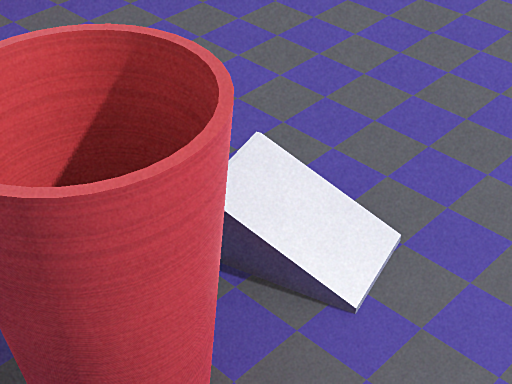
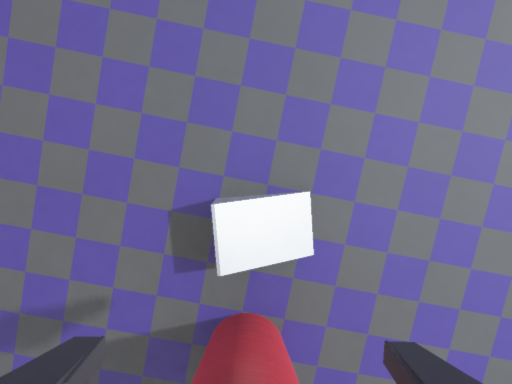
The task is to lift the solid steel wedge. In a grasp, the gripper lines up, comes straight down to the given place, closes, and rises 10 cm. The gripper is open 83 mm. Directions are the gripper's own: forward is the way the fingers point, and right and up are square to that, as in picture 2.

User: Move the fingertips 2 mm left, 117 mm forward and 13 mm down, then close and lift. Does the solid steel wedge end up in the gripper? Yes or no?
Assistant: No

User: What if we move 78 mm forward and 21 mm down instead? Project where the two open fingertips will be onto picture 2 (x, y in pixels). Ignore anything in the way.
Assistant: [168, 303] and [324, 306]

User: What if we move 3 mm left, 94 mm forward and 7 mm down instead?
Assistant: [170, 266] and [314, 269]

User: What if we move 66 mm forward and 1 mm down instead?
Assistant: [162, 274] and [331, 277]

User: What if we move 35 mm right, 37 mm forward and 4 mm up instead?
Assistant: [232, 287] and [434, 291]
